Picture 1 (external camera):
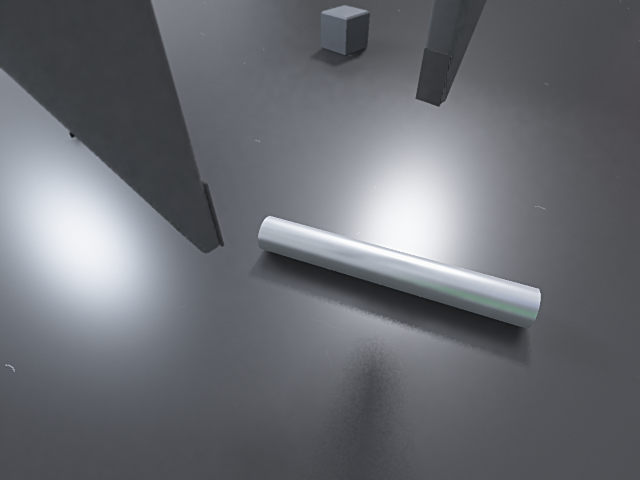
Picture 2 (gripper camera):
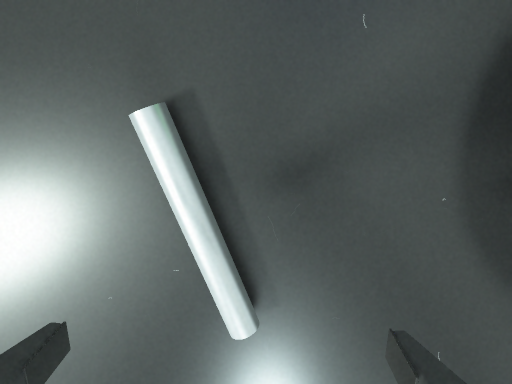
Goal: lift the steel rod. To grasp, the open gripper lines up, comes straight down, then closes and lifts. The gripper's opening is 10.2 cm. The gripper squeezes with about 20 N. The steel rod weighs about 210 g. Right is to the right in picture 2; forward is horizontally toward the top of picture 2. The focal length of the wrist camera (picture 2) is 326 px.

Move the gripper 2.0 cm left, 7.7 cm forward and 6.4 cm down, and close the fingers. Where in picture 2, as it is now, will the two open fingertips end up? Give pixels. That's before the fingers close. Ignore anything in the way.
(78, 92) and (305, 95)

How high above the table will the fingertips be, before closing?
0.6 cm

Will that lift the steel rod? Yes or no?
No

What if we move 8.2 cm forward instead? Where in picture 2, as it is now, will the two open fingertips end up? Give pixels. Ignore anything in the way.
(18, 64) and (422, 68)

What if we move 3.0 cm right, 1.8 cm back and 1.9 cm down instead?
(178, 343) and (441, 349)
